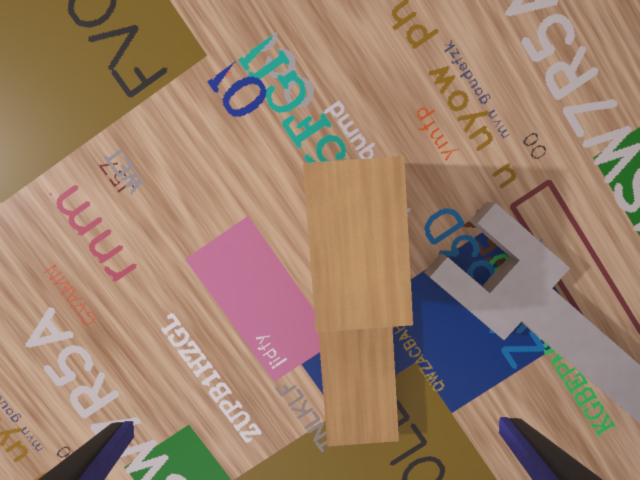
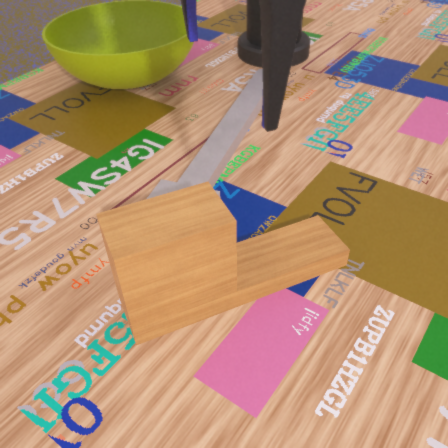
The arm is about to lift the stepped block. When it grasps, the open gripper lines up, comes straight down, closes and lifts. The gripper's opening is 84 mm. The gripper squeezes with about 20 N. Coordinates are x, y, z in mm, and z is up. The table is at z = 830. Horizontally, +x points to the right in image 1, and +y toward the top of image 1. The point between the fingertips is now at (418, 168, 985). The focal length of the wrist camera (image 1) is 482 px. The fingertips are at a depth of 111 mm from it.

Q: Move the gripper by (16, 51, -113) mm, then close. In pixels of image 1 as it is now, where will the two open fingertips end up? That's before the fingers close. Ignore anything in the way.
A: (258, 192) and (444, 191)

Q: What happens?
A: It's held firmly, and lifts cleanly.
